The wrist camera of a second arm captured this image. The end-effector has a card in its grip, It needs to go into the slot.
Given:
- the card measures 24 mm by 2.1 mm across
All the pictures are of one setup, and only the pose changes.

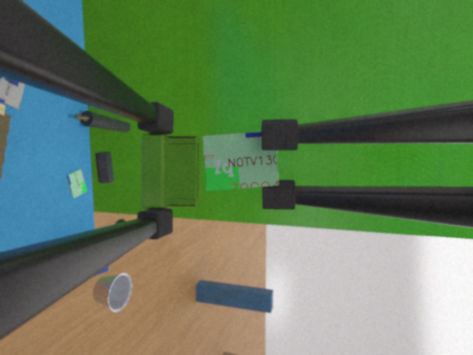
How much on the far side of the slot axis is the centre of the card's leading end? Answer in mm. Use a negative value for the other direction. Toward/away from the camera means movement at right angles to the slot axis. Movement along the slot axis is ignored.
-0.1
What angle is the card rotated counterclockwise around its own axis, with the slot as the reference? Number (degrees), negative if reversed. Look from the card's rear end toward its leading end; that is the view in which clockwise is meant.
3
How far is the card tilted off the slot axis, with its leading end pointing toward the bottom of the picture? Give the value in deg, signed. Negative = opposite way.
4
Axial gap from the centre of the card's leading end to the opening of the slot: 3.1 mm

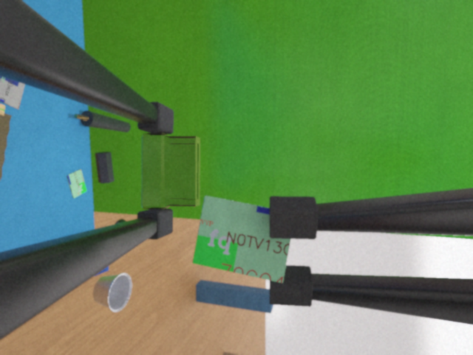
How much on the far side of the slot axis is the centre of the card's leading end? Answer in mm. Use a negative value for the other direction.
-25.7
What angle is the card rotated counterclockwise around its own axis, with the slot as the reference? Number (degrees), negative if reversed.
-3
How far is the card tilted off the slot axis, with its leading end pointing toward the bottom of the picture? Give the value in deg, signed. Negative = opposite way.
-10
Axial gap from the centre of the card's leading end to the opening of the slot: 7.1 mm

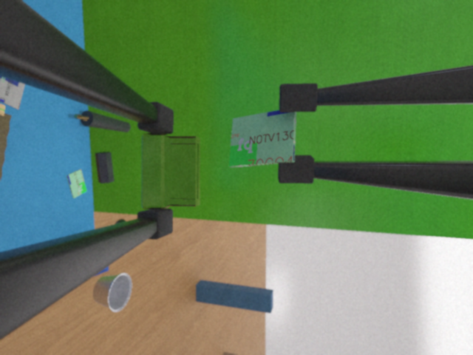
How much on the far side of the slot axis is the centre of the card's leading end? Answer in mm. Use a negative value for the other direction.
13.8
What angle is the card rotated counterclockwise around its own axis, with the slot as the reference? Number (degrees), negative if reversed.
-14
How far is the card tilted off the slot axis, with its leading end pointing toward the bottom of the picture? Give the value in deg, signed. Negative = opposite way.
5
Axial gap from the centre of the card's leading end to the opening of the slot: 13.4 mm

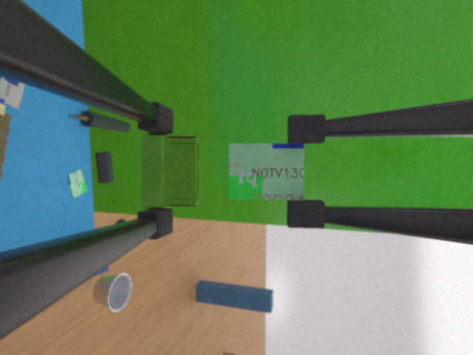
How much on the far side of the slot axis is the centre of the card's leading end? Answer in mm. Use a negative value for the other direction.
0.0
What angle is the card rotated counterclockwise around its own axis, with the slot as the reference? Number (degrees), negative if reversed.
0
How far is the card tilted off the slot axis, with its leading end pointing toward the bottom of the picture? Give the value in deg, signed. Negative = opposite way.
0
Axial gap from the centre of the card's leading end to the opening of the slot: 13.9 mm

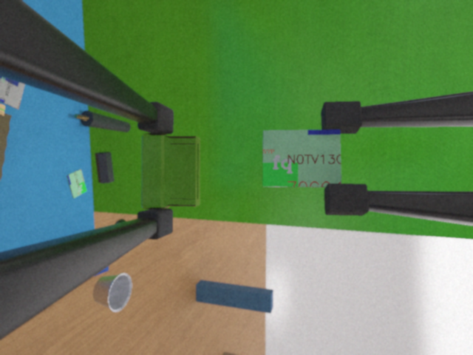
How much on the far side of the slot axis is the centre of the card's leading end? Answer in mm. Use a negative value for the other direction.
-2.0
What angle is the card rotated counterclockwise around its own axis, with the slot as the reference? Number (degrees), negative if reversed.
-8
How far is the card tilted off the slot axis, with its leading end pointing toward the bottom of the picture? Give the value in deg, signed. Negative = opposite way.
0
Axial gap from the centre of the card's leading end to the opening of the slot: 28.7 mm

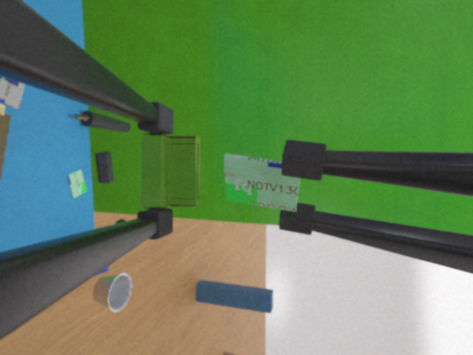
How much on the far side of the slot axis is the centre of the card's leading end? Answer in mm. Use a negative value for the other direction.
0.5
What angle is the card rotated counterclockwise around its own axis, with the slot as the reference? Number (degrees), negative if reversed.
36
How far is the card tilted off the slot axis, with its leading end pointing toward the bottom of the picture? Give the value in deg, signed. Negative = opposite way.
-8
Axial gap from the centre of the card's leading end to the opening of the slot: 12.3 mm

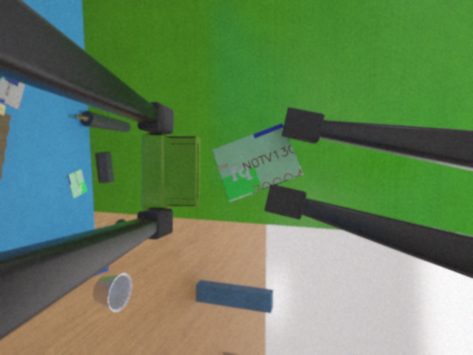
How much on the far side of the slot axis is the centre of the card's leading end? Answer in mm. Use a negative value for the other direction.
-4.7
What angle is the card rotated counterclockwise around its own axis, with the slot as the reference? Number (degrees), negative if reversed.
-17
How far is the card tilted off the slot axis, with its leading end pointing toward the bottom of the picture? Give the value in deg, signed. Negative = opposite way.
21
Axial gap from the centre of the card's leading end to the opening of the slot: 11.1 mm

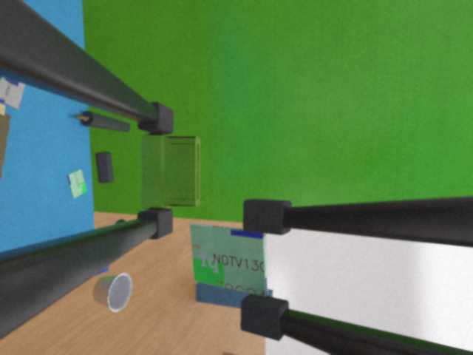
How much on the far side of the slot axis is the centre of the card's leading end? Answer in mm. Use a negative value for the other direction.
-7.4
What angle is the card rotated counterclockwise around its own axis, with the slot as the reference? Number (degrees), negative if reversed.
10
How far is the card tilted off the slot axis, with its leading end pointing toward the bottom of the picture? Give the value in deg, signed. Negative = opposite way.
-3
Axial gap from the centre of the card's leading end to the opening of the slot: 1.0 mm
